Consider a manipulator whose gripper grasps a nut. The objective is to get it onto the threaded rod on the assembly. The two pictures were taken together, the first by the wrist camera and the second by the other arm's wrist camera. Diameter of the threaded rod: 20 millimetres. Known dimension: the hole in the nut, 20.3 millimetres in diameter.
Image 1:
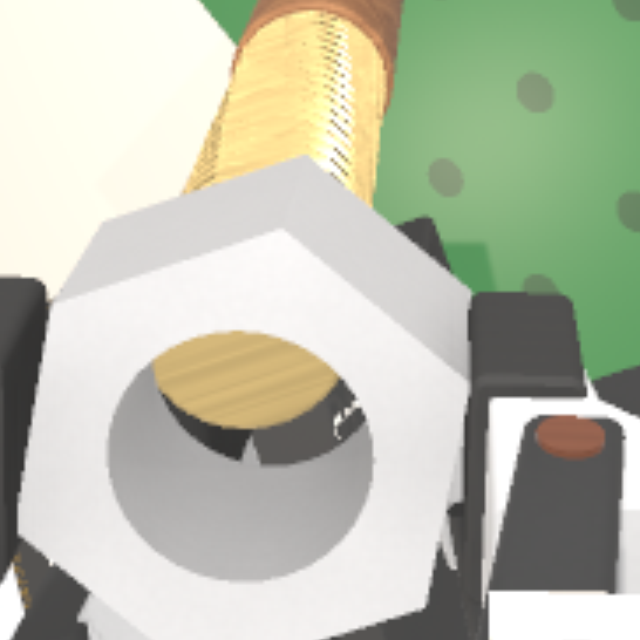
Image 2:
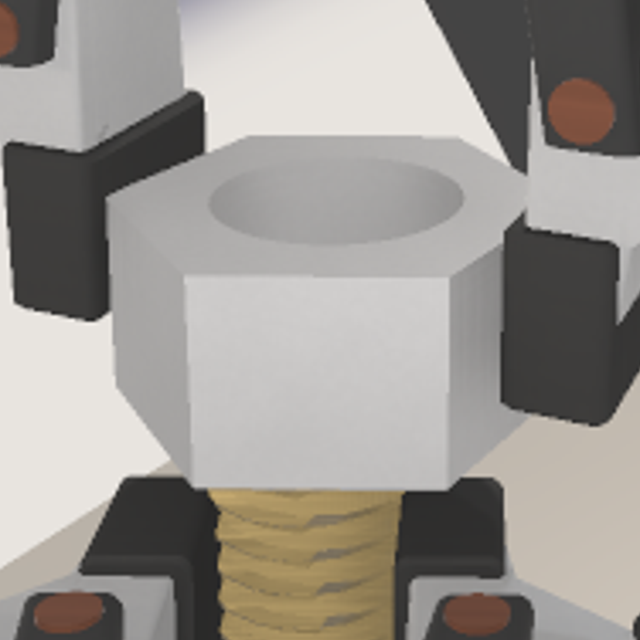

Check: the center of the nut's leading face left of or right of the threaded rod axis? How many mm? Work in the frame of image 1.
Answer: 2.7 mm right
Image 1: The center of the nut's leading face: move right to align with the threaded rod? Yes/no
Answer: No
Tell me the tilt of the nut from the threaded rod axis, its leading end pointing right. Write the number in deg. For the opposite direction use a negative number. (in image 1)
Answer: 1
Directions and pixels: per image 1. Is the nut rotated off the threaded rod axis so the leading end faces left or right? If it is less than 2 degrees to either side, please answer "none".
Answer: none
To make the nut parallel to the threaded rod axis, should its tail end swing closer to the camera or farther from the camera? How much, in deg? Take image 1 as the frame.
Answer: 2 degrees farther
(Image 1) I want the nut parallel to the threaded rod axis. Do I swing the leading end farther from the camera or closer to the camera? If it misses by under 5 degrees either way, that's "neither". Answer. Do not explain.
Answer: neither
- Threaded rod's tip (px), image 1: x=243, y=331
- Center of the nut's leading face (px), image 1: x=269, y=355
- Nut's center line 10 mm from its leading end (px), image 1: x=253, y=412
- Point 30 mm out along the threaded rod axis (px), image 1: x=187, y=533
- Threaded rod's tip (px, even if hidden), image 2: x=315, y=415
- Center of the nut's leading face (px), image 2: x=340, y=390
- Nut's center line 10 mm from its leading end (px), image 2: x=338, y=278
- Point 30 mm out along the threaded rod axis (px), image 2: x=308, y=78
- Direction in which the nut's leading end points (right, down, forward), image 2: [-0.02, 0.97, 0.26]
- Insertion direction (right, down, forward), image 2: [-0.02, 0.96, 0.29]
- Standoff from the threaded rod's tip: 3.3 mm
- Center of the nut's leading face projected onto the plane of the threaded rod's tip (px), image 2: x=341, y=424
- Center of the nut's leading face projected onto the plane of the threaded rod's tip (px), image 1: x=273, y=337
